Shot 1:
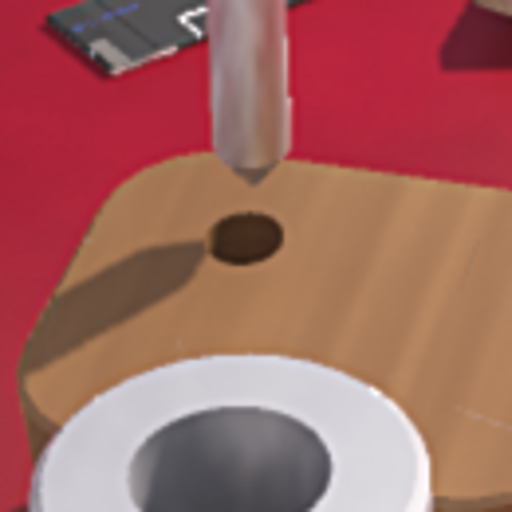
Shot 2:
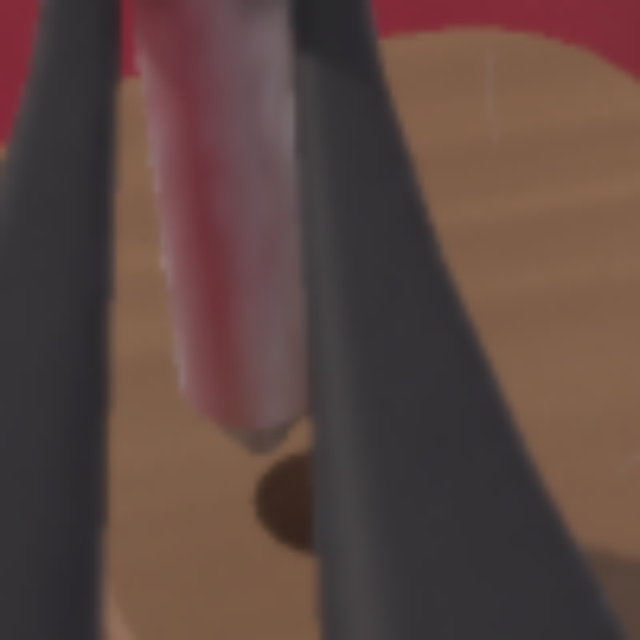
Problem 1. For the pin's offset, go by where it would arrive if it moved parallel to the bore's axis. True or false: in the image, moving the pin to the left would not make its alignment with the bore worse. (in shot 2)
False
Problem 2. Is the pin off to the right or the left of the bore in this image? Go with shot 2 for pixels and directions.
The left
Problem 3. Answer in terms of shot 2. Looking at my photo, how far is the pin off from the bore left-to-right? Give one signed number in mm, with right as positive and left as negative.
-3.7 mm
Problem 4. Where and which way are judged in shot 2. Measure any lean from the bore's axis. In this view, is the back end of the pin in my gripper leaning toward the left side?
Yes
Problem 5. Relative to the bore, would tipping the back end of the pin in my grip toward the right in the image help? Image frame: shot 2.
Yes
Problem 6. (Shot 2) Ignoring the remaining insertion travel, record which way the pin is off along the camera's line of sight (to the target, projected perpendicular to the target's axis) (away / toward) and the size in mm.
Toward, 0.9 mm
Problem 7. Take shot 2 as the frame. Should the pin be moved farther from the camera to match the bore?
Yes
